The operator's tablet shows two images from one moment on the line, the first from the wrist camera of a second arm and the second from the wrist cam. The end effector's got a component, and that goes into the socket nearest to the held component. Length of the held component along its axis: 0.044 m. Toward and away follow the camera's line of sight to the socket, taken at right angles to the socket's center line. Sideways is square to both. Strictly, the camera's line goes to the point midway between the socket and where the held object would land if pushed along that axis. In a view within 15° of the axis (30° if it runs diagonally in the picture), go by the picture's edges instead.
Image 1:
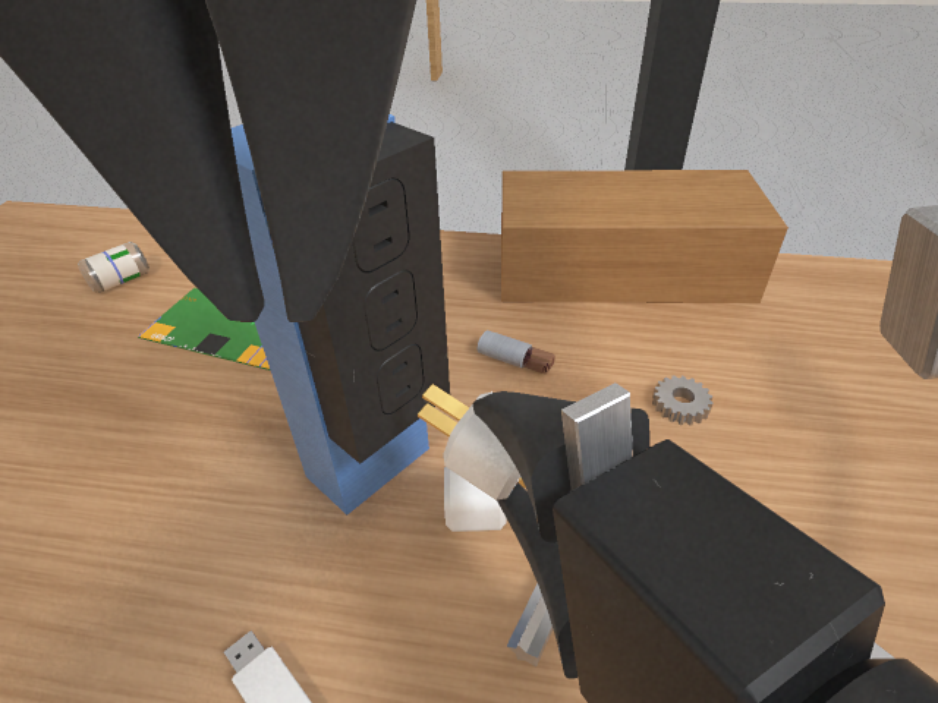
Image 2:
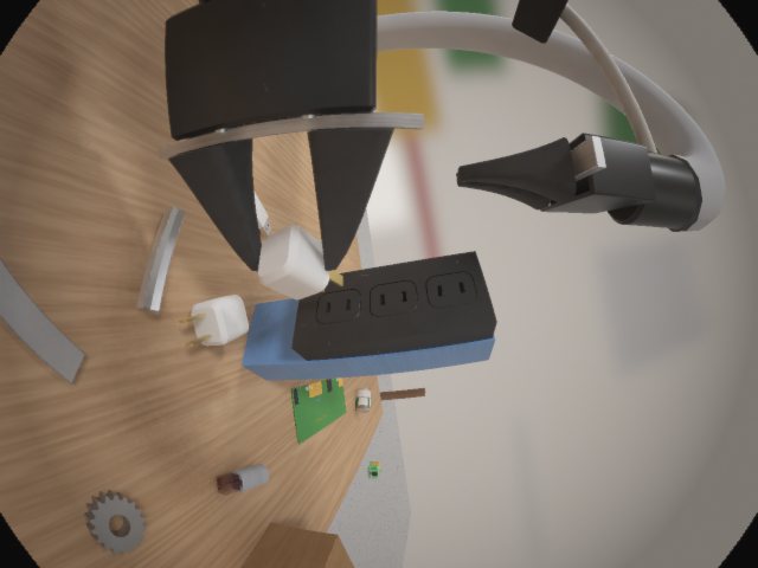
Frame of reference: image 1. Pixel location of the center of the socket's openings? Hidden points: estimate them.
(401, 379)
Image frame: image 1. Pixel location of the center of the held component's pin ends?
(424, 399)
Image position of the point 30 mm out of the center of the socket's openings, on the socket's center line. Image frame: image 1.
(457, 418)
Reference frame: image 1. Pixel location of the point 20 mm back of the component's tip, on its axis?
(469, 429)
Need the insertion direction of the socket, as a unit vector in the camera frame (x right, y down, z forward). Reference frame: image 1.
[-0.73, -0.44, 0.52]
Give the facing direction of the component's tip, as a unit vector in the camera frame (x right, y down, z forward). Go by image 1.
[-0.83, -0.52, 0.20]
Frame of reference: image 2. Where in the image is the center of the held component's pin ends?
(332, 285)
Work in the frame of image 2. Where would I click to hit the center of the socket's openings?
(338, 306)
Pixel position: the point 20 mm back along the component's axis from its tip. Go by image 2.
(309, 271)
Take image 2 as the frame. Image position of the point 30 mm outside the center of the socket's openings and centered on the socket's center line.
(318, 275)
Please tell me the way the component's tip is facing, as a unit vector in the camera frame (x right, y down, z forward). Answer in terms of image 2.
[0.48, 0.34, 0.81]
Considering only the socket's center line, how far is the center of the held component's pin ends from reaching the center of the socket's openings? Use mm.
16.4 mm
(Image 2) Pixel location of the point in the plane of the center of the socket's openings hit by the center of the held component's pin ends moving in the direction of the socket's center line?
(342, 300)
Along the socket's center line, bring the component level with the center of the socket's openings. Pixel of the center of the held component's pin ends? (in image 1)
(394, 379)
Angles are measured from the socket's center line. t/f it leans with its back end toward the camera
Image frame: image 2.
true
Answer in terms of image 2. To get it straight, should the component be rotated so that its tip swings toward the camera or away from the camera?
Toward the camera
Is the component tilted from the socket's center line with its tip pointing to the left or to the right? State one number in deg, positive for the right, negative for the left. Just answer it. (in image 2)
20.1
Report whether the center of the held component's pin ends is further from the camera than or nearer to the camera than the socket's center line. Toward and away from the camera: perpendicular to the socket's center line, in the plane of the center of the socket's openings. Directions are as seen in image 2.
further
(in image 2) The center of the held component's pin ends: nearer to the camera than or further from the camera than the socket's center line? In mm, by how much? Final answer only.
1.5 mm further
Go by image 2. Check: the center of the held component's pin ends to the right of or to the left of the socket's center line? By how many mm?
4.0 mm right
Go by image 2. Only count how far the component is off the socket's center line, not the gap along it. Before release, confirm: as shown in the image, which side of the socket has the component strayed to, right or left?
Right
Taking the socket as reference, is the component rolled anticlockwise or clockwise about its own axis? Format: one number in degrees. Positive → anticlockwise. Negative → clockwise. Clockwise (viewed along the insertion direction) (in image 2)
0.0
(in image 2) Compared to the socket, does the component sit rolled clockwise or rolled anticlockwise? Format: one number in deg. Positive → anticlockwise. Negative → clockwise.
0.0
